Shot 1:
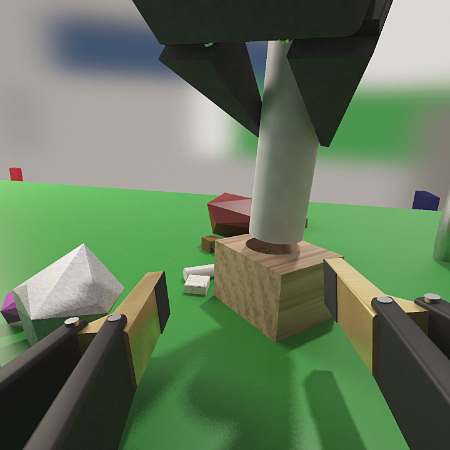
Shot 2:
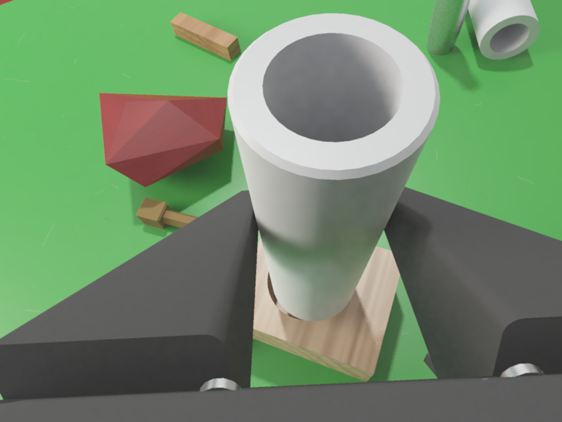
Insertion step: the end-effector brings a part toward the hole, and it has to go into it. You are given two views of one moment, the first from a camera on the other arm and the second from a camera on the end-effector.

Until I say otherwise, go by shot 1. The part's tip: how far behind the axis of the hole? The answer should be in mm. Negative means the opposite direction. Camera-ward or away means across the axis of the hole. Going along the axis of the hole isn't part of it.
-4
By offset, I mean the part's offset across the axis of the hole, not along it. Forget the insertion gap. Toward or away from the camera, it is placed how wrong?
Too much toward the camera
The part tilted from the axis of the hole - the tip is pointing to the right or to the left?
Left
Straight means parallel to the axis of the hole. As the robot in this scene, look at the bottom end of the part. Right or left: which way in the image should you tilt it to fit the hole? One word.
right
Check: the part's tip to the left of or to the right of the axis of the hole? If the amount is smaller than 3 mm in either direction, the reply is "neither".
neither
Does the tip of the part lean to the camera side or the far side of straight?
It leans to the far side, by 3°.
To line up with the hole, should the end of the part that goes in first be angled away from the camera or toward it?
toward
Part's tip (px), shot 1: (275, 233)
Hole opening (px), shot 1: (272, 244)
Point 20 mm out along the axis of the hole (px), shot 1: (274, 215)
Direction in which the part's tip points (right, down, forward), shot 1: [-0.07, 0.93, 0.35]
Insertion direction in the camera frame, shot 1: [-0.03, 0.96, 0.29]
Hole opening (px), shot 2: (306, 279)
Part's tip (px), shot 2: (313, 279)
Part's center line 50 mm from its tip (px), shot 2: (317, 234)
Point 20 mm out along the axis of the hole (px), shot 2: (303, 264)
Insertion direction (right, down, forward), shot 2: [0.12, 0.45, 0.89]
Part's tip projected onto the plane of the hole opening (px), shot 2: (314, 285)
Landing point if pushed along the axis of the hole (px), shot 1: (274, 247)
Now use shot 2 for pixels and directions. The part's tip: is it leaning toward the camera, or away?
away
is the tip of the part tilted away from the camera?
yes
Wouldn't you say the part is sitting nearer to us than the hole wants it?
Yes
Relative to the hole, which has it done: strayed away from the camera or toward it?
toward
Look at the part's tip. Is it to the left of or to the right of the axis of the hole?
Right
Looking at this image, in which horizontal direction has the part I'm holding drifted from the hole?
To the right.
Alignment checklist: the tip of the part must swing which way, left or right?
right
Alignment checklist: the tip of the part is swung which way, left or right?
left
